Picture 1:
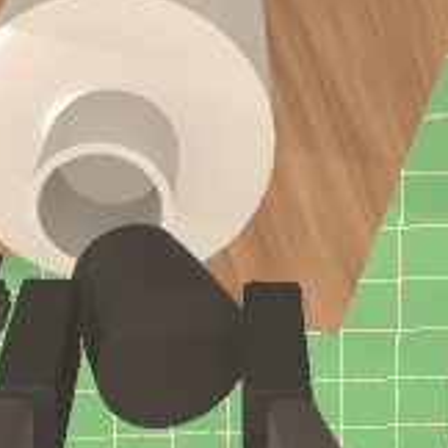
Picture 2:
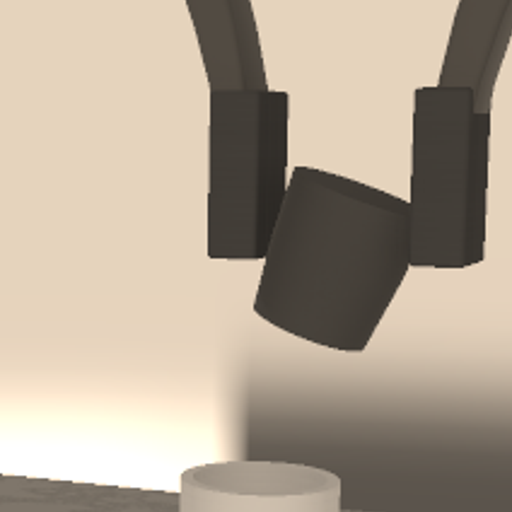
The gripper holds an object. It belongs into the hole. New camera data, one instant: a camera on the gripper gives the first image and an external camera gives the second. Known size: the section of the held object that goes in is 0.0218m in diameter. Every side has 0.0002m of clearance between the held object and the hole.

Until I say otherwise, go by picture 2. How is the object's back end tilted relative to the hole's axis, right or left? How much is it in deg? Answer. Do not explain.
20° right

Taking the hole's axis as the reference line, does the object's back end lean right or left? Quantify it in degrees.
20° right

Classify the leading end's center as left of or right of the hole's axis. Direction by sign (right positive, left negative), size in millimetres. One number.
7.3

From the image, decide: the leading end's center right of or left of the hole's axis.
right

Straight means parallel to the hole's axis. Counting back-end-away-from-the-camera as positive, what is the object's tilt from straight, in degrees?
-6 degrees

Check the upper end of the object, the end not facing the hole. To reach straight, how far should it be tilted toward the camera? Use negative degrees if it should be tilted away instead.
-6°
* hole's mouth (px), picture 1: (100, 209)
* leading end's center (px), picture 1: (129, 277)
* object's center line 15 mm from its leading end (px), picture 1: (158, 327)
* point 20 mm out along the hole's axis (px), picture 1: (87, 267)
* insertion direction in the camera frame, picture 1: [-0.04, -0.35, 0.94]
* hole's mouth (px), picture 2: (259, 477)
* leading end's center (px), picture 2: (308, 327)
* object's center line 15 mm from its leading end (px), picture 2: (343, 241)
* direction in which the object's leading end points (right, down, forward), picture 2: [-0.31, 0.90, 0.30]
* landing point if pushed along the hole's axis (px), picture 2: (304, 480)
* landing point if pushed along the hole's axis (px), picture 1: (140, 202)
